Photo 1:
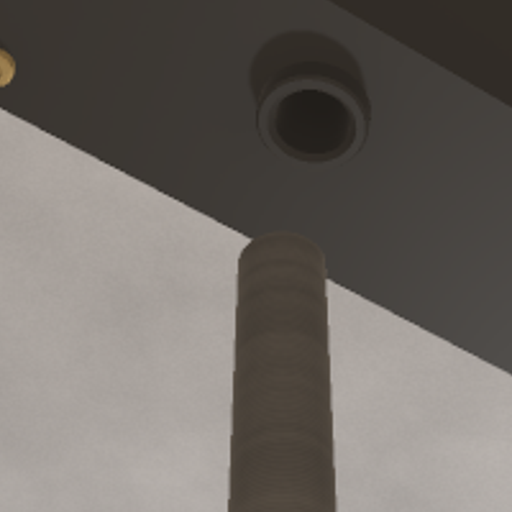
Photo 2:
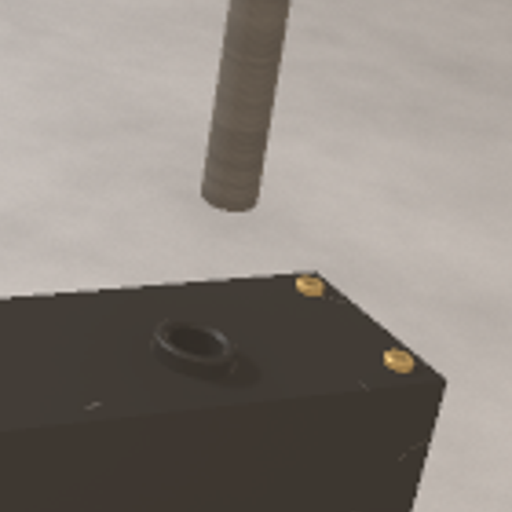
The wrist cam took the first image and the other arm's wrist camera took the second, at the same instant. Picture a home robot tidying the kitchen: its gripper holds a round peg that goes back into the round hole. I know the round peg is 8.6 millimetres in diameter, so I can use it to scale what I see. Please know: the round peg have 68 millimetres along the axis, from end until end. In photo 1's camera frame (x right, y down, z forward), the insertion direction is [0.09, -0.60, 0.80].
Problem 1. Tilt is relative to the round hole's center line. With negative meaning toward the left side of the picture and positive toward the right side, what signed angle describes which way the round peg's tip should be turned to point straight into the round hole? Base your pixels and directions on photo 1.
+8°

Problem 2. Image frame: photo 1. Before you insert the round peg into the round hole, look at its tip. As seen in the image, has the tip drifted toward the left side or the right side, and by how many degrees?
The left side, 8 degrees
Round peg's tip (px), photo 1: (281, 265)
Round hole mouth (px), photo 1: (311, 125)
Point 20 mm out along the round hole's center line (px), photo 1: (288, 234)
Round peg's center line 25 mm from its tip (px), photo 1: (282, 461)
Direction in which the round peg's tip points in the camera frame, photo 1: [-0.04, -0.60, 0.80]
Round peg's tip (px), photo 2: (229, 196)
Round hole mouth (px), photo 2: (197, 338)
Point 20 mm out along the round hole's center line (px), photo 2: (222, 225)
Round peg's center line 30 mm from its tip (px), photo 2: (256, 22)
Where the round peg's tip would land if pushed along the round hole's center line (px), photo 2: (197, 338)
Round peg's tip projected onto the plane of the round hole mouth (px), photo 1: (311, 125)

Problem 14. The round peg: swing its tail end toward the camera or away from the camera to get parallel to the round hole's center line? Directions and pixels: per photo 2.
Away

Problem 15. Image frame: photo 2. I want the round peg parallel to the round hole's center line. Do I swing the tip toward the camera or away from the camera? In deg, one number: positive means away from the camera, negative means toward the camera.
-7
